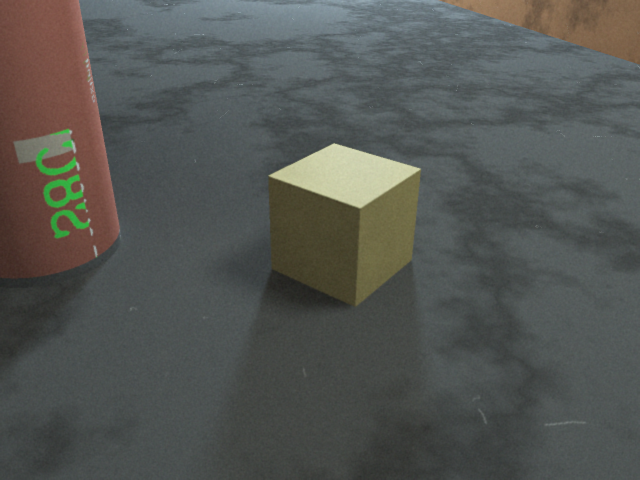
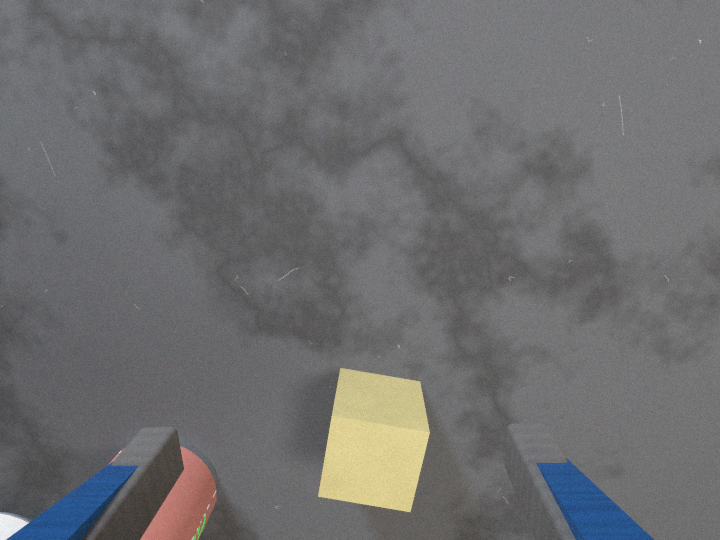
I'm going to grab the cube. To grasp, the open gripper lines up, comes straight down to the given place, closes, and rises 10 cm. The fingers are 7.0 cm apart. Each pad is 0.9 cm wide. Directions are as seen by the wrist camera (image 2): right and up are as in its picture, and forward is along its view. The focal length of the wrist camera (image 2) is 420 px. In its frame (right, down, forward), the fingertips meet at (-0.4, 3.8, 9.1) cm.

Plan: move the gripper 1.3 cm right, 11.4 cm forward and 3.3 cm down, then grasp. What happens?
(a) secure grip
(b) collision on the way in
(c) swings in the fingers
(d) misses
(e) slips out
a

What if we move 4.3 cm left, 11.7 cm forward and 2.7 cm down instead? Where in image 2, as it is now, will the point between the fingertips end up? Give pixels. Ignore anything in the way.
(263, 401)

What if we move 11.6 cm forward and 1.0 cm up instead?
(351, 326)

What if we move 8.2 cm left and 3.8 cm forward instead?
(77, 394)

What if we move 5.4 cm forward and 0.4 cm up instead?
(348, 370)

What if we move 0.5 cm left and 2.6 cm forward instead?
(326, 408)

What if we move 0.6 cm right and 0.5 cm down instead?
(369, 469)

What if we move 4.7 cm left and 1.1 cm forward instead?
(148, 427)

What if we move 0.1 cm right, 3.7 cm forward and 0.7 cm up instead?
(349, 372)
